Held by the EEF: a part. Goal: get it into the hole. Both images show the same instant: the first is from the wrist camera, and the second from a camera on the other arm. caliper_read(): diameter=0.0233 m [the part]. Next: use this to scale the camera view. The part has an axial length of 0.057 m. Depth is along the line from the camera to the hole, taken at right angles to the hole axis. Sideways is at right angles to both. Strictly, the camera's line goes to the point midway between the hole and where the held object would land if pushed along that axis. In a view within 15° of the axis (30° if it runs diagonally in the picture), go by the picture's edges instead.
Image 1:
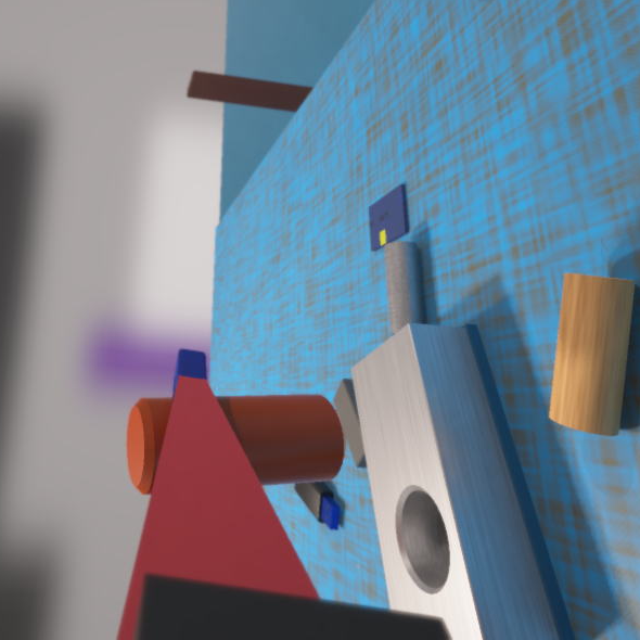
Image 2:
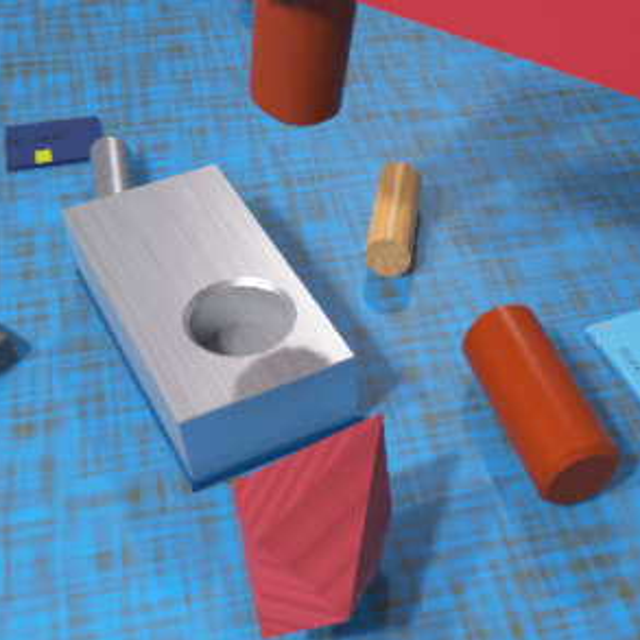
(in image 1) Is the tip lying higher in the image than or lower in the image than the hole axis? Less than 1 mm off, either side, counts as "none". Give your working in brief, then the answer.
Tip at (326, 436), hole at (420, 537)
Gap along the axis ≈ 40.7 mm
Pushed straight in, it lands at (456, 444)
Its miss has a component of 96.6 px up in the image
Scale that way ≈ 3.65 px/mm
Offset = 96.6 / 3.65 = 26.5 mm
So: Higher
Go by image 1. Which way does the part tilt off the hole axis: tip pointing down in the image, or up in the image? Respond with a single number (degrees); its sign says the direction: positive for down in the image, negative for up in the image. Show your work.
Tip at (326, 436)
50 mm back along its center line: (159, 443)
If it were straight, that would be at (154, 425)
The difference has a component of 20.2 px down in the image
At about 3.97 px/mm, that's 20.2 / 3.97 = 5.1 mm
Its tail end leans asin(5.1 / 50) = 6° that way, so its tip points up in the image
So: -6
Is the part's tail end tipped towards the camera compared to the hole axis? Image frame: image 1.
Yes
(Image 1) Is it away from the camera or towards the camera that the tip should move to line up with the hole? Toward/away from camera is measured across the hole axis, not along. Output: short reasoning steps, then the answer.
Image 1: tip at (326, 436), hole at (420, 537)
Image 2: tip at (295, 101), hole at (240, 316)
Let g be the gap along the axis, d the offset away from image 1's camera, and s the offset downward in image 1
s ≈ -26.5 mm
In image 1 it looks 20.9 mm out along the axis: 0.86 g + 0.5 d + 0.04 s = 20.9
In image 2 it looks 22.2 mm across the axis (right is positive): -0.99 d + 0.14 s = 22.2
Solving: g = 40.8 mm, d = -26.2 mm
So: Away
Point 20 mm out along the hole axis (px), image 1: (361, 534)
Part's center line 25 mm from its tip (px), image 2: (305, 5)
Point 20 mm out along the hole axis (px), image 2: (230, 255)
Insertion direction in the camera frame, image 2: [-0.03, 0.57, 0.82]
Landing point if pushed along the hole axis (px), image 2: (306, 234)
